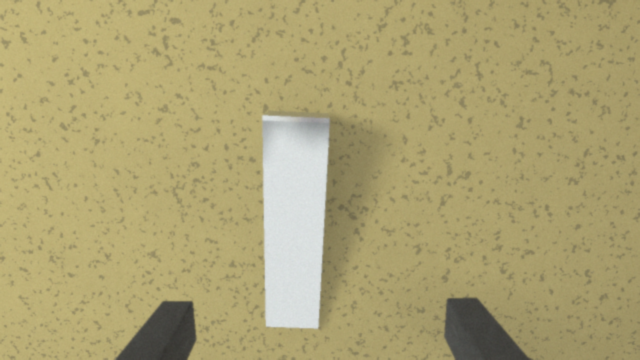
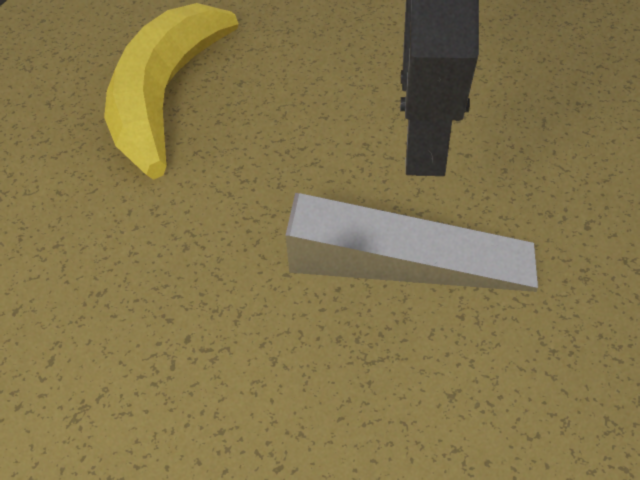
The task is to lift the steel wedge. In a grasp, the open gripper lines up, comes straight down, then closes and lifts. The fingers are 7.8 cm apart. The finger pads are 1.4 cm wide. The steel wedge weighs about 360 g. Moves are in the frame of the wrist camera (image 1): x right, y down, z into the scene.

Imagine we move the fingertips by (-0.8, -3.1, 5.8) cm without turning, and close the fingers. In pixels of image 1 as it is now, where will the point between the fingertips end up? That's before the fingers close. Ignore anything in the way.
(303, 206)

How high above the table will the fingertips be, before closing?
2.1 cm

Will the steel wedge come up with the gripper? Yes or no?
No
